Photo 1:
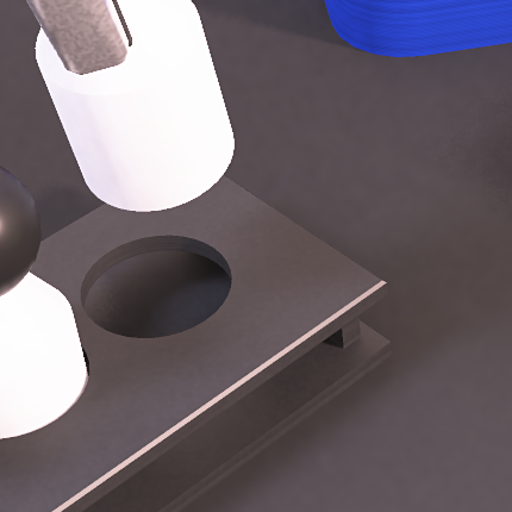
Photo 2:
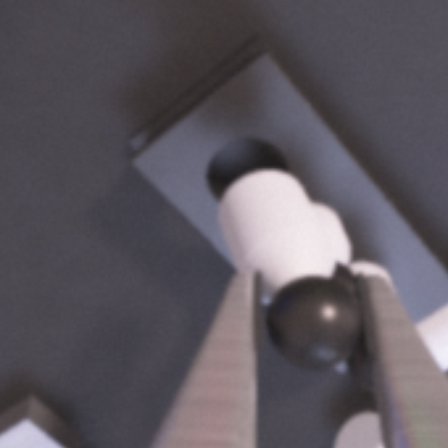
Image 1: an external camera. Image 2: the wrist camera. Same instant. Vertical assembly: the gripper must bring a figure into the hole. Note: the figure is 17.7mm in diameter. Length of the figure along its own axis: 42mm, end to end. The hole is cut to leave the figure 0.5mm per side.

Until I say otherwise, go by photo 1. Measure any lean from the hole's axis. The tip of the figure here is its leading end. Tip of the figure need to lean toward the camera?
Yes

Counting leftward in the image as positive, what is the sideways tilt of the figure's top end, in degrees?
6°

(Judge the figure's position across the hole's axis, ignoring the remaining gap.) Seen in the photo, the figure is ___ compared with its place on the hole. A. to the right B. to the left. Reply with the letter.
A

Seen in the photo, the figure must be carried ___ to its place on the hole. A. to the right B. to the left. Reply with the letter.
B
